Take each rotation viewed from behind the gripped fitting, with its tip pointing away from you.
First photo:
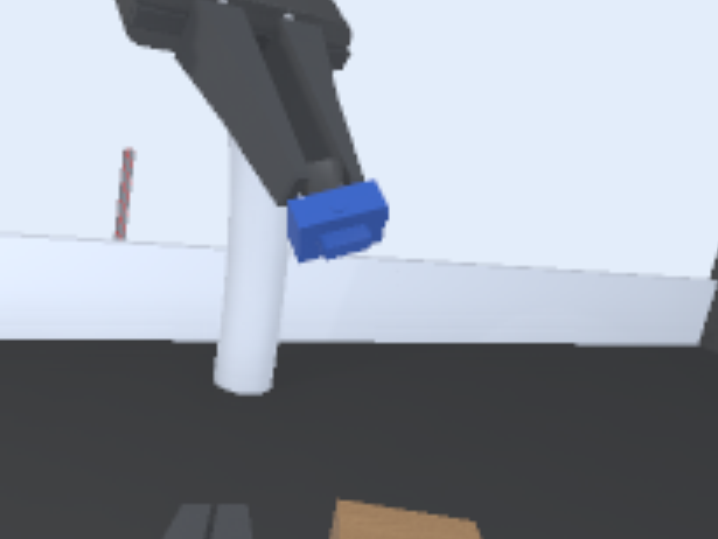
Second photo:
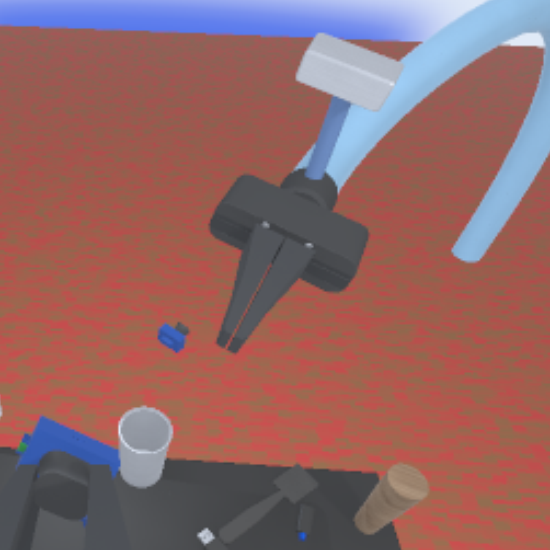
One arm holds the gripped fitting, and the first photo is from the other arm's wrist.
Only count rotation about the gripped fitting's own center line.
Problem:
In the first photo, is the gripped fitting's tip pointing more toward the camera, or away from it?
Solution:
Toward

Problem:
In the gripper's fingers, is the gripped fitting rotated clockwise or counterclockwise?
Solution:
Clockwise
